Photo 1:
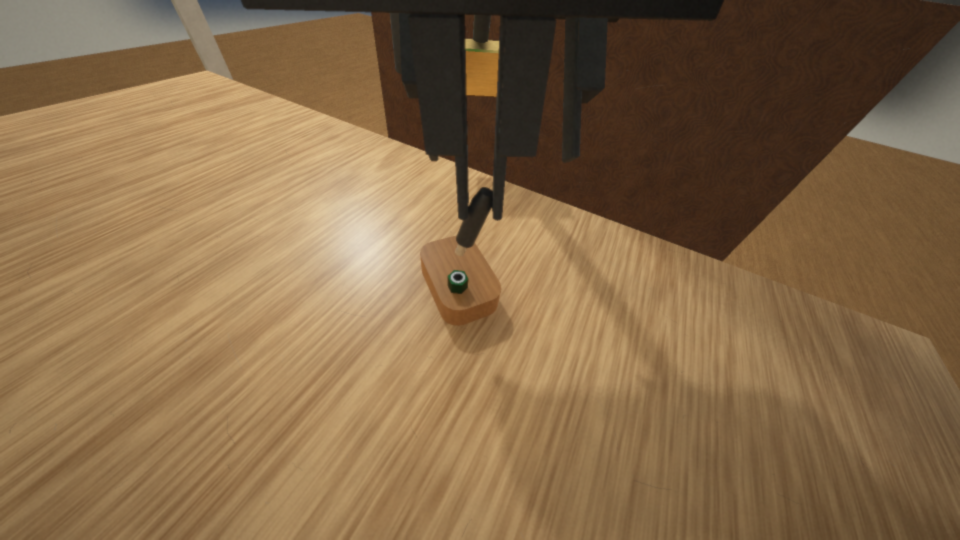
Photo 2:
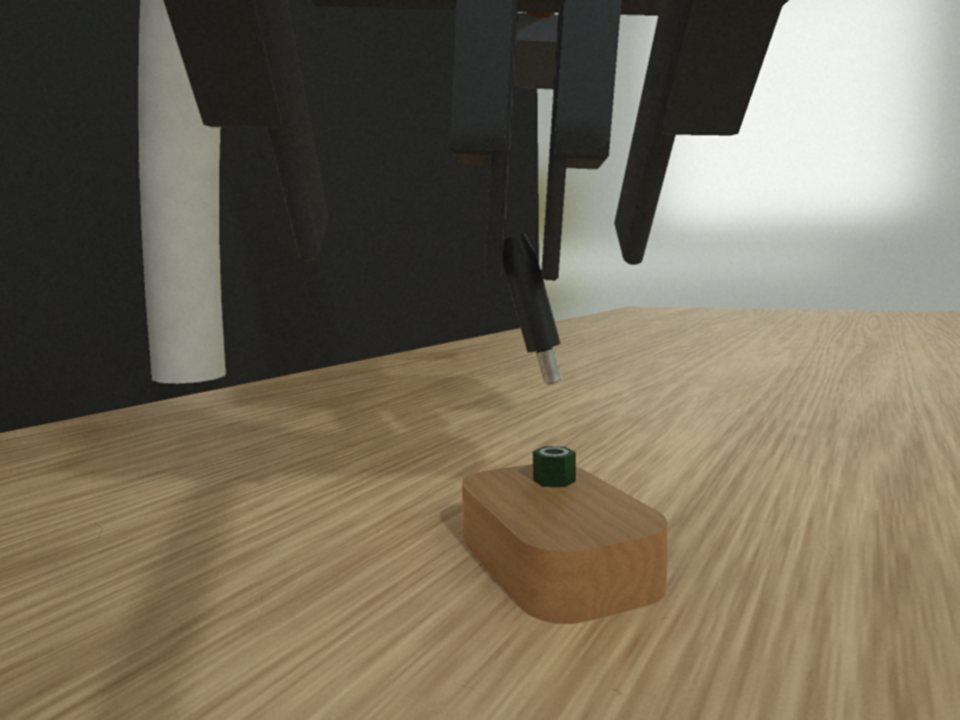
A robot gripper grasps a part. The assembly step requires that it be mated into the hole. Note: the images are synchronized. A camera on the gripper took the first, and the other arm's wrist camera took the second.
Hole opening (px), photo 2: [554, 451]
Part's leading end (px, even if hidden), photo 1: [459, 253]
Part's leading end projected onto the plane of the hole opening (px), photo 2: [554, 451]

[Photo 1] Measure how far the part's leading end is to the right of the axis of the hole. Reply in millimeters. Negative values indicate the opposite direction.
0.0
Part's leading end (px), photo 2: [553, 382]
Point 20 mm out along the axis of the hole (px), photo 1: [459, 254]
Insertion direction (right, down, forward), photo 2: [0.02, 0.99, 0.13]
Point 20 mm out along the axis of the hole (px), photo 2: [553, 387]
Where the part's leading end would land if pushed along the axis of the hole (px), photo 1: [458, 277]
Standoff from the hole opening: 21.3 mm
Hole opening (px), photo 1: [458, 277]
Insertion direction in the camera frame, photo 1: [-0.10, 0.67, 0.73]
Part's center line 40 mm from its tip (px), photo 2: [518, 253]
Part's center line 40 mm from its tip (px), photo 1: [483, 200]
